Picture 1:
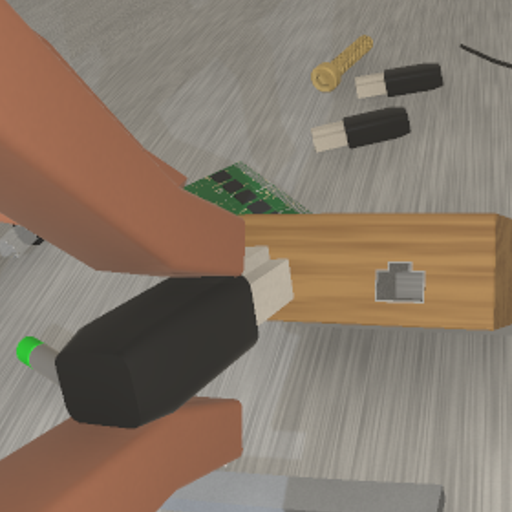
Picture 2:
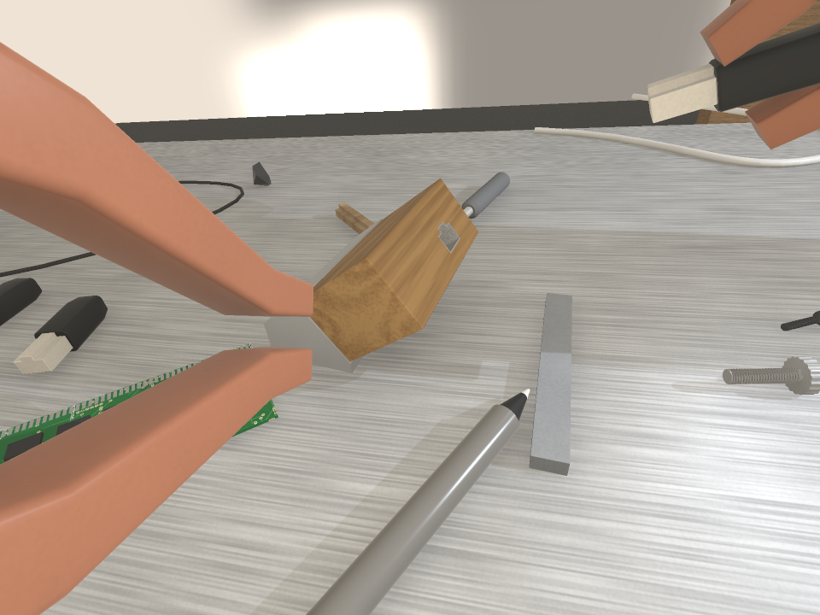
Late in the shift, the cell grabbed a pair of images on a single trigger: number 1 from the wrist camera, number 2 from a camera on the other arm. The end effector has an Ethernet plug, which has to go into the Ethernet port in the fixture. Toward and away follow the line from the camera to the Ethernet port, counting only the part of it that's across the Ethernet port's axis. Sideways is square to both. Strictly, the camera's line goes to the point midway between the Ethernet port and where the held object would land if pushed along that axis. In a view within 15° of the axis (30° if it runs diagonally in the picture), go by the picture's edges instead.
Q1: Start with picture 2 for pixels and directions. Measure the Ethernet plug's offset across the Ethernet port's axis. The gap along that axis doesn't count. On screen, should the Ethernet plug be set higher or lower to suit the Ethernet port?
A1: lower

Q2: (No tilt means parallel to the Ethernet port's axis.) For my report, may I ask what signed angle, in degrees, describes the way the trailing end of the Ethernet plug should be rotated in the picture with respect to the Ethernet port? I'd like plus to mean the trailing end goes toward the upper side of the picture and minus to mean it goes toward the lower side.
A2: +16°

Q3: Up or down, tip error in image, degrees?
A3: Up 16°

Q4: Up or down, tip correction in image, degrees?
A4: Down 16°

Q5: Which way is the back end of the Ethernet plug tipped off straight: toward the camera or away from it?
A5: The back end is tipped away from the camera.

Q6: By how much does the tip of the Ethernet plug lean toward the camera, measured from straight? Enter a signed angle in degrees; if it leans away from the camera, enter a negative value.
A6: 4°
